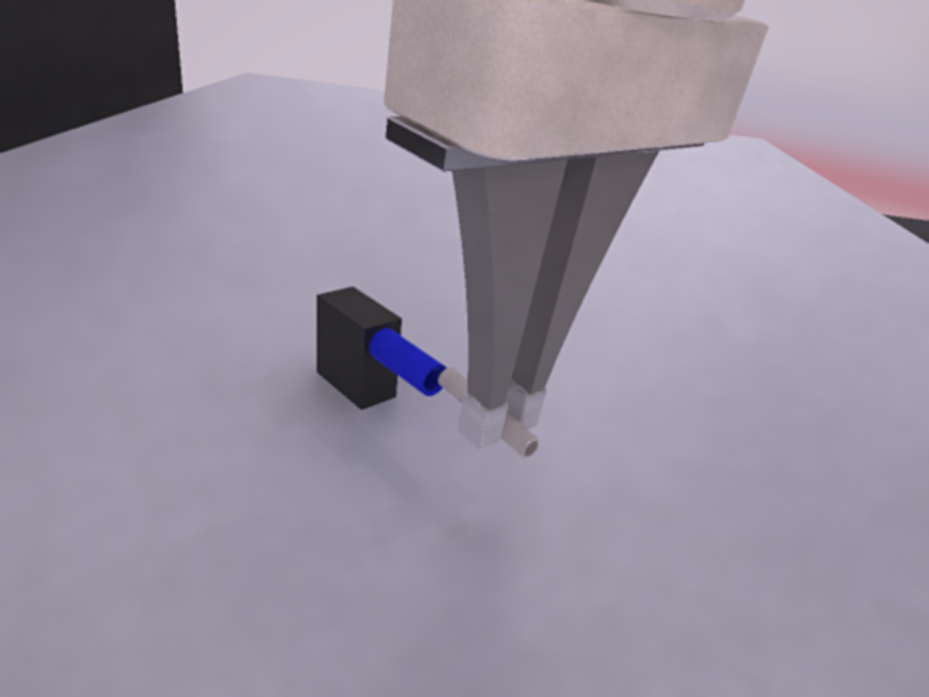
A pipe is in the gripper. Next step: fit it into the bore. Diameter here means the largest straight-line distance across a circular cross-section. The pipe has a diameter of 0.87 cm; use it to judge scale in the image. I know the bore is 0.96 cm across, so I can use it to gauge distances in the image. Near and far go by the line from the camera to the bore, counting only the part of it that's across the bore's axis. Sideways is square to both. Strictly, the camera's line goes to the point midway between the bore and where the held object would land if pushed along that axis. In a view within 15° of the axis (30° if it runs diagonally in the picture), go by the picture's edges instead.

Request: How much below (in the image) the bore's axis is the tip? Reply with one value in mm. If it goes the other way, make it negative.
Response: -4
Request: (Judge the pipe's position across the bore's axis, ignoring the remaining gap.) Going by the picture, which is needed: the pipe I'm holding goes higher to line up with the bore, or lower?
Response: lower
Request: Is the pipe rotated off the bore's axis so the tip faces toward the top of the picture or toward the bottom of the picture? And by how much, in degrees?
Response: 5 degrees up
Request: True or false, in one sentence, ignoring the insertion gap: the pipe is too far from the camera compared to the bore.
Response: True, it is too far from the camera.
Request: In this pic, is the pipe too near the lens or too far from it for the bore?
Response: Too far
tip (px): [447, 376]
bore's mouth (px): [434, 380]
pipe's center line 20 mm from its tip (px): [479, 404]
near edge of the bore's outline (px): [428, 376]
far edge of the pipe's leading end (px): [452, 380]
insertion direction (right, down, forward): [-0.67, -0.43, 0.61]
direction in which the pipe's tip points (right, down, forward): [-0.63, -0.50, 0.60]
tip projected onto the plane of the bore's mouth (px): [443, 373]
